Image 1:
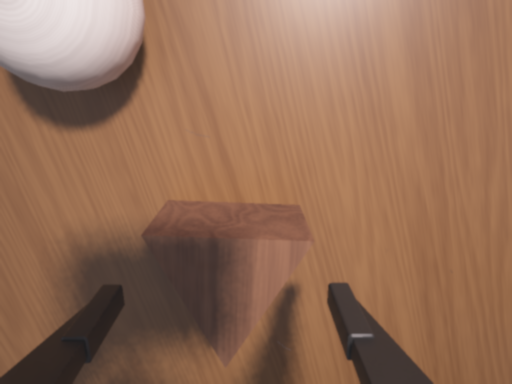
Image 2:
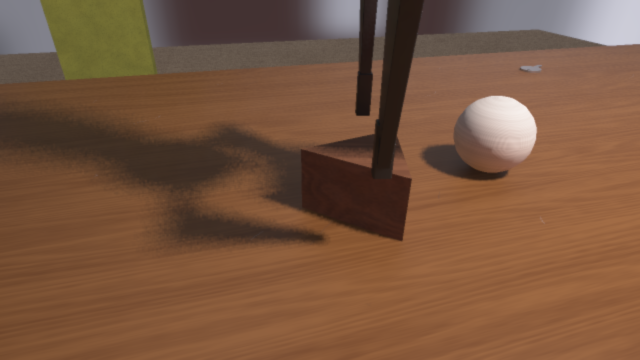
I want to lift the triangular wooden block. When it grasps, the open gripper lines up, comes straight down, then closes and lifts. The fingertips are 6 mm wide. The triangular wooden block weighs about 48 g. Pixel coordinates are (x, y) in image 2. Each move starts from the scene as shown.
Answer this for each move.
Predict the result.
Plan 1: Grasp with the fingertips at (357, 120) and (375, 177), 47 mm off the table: The fingers miss it, and close on air.
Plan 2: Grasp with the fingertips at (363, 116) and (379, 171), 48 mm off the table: The fingers miss it, and close on air.
